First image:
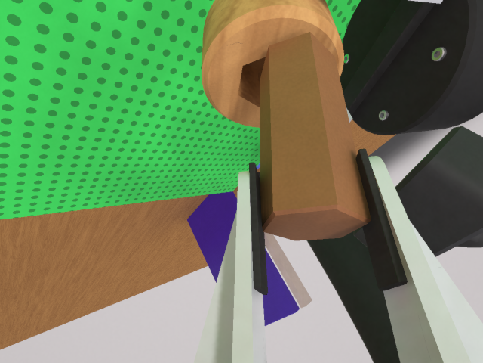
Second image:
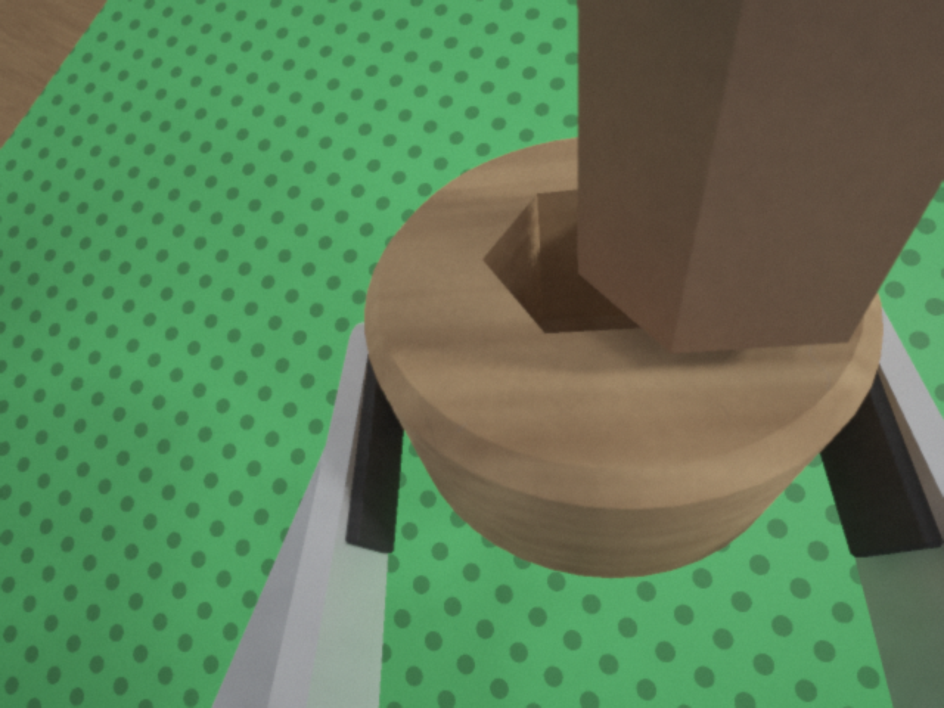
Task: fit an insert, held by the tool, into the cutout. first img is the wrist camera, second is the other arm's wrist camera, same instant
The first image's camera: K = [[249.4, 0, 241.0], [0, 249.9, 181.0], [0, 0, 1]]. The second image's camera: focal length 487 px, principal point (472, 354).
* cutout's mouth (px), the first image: (269, 83)
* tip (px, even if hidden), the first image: (295, 67)
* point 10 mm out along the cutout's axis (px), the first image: (272, 101)
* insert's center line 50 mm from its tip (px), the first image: (308, 190)
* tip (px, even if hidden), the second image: (716, 266)
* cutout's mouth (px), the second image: (601, 249)
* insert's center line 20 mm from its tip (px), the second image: (775, 38)
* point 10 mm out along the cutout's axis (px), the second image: (606, 172)
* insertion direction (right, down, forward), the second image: [0.15, 0.60, 0.79]
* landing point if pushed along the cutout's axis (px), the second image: (710, 285)
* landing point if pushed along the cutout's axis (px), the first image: (294, 62)
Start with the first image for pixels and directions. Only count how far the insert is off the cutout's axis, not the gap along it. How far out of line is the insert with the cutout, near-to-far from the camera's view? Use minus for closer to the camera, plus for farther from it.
-6 mm
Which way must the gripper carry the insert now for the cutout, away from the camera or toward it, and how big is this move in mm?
Away from the camera, 6 mm.
